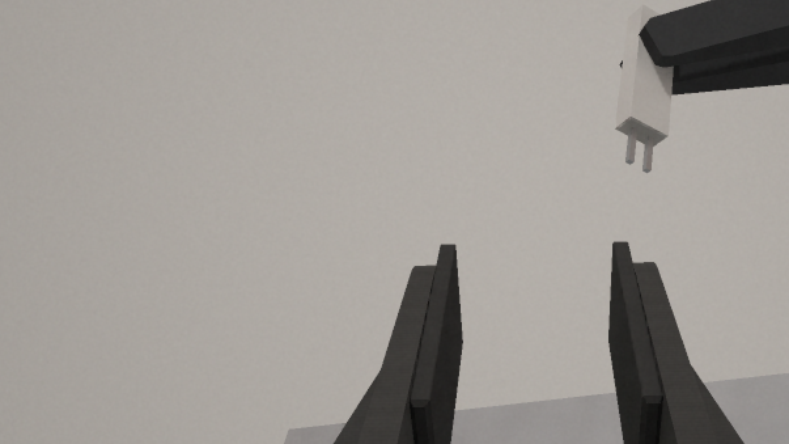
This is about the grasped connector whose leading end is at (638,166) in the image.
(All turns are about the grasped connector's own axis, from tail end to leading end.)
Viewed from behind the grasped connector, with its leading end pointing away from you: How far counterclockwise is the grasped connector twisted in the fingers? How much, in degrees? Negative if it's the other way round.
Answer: 13

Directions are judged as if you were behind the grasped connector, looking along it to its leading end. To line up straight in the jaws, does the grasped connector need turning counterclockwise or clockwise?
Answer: clockwise

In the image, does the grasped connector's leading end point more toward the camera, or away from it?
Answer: toward

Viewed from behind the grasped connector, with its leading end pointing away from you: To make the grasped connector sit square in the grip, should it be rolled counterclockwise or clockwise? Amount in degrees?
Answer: 13 deg clockwise

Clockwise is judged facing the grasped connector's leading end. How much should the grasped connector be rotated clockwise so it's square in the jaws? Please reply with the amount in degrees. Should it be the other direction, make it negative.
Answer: -13
